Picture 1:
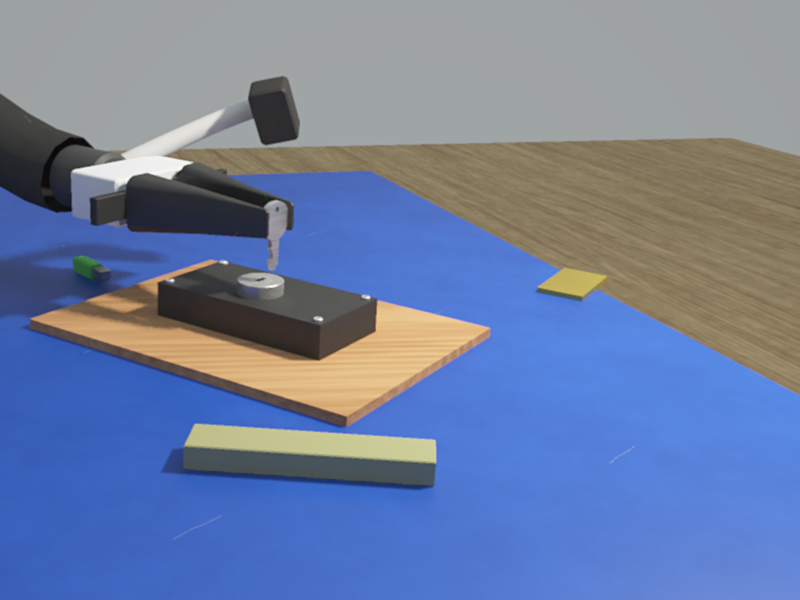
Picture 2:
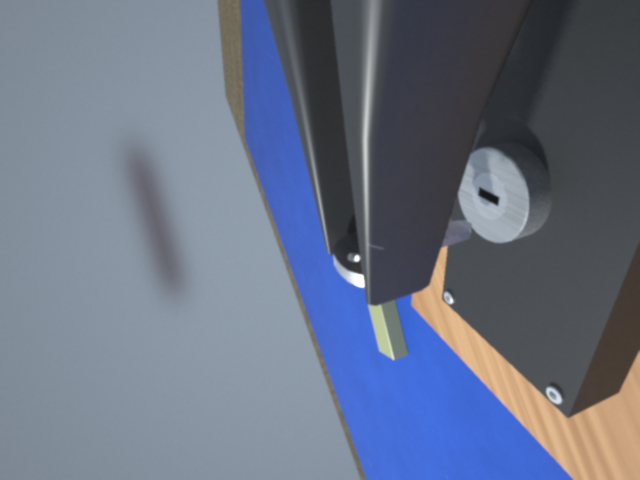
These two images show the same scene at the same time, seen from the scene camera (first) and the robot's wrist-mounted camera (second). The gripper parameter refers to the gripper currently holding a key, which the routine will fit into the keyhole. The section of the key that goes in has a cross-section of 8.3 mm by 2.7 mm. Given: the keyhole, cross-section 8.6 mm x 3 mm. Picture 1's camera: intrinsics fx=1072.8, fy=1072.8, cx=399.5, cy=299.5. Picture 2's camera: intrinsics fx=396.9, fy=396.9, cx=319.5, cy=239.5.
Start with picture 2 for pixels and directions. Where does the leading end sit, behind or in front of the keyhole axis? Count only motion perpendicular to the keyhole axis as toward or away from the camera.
Behind
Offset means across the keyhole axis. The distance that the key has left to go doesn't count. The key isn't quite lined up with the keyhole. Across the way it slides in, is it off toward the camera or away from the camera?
away
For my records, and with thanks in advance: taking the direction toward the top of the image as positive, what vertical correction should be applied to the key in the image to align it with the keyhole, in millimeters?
+6.8 mm
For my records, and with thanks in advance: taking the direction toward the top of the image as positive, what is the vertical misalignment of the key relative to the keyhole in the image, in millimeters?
-6.8 mm
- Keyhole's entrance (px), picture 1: (260, 279)
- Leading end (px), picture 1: (271, 269)
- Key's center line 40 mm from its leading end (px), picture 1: (274, 206)
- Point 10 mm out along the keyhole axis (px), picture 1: (260, 264)
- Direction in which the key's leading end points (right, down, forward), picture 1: [-0.08, 0.95, 0.31]
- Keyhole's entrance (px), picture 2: (488, 196)
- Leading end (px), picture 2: (468, 225)
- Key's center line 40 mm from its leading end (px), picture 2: (349, 264)
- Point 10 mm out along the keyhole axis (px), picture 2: (461, 204)
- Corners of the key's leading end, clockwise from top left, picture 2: (466, 220), (472, 223), (471, 231), (465, 227)
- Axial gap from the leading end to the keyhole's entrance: 7.5 mm
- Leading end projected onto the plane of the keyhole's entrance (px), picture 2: (488, 219)
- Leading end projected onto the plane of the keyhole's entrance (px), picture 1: (271, 281)
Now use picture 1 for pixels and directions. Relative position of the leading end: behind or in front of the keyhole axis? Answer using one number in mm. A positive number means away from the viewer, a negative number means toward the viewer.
-3.0
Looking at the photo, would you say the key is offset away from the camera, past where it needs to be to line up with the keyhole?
No
